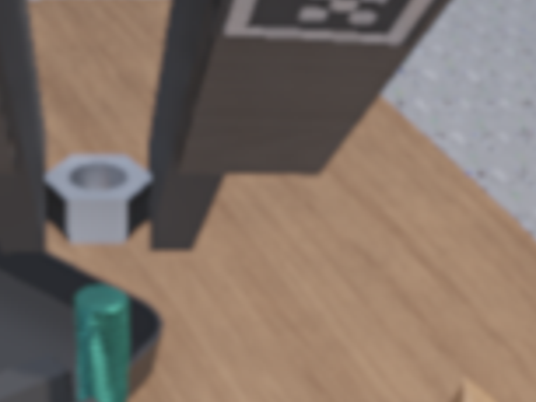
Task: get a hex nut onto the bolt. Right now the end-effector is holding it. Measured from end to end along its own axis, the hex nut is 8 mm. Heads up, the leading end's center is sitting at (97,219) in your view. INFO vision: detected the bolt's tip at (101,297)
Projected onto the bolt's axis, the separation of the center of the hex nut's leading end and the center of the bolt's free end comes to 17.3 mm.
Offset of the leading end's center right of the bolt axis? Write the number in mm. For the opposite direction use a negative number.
-0.4
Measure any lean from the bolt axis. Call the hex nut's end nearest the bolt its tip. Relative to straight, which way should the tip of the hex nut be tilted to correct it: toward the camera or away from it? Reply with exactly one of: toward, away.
toward
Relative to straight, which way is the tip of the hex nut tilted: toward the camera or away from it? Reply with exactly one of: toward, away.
away
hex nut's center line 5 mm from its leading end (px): (97,194)
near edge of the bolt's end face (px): (101,309)
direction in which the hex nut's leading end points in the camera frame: [-0.06, 0.76, 0.65]
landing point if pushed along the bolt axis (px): (99,306)
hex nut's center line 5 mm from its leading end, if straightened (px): (97,193)
